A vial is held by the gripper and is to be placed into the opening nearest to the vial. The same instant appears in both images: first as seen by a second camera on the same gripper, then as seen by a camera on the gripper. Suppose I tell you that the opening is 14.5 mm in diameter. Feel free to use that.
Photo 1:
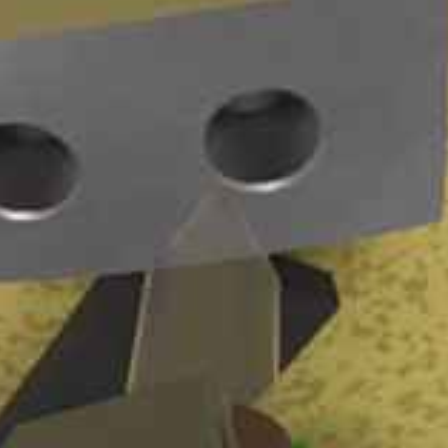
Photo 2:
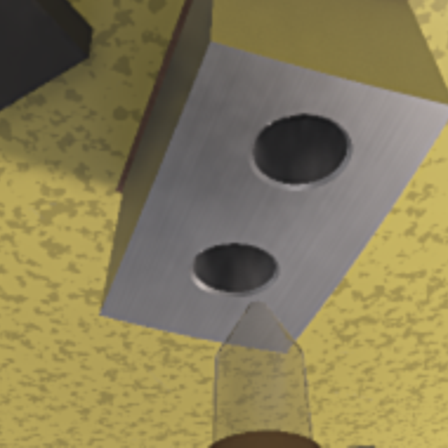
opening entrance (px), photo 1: (263,142)
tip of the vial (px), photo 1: (218,204)
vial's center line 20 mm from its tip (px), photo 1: (205,353)
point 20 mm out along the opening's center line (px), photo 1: (287,256)
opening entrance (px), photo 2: (234,271)
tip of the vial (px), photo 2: (257,307)
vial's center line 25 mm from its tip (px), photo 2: (262,432)
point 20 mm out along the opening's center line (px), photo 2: (234,364)
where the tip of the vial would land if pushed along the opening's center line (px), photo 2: (256,252)
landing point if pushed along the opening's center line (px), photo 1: (210,138)
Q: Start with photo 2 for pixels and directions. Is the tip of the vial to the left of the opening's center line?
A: no
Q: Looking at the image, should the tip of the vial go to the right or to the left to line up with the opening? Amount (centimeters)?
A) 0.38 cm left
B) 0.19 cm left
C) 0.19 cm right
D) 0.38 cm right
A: A
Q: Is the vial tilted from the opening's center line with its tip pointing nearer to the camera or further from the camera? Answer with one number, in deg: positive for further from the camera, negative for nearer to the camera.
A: +8.2
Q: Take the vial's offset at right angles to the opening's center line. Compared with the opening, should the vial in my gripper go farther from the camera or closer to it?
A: It should go farther from the camera.
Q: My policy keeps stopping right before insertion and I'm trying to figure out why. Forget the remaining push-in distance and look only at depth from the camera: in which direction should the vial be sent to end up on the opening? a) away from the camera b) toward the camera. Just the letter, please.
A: a
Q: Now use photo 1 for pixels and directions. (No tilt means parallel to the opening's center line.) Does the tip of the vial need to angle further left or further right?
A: Further left
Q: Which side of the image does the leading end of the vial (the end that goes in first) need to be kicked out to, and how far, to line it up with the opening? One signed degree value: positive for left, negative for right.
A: 7.9°
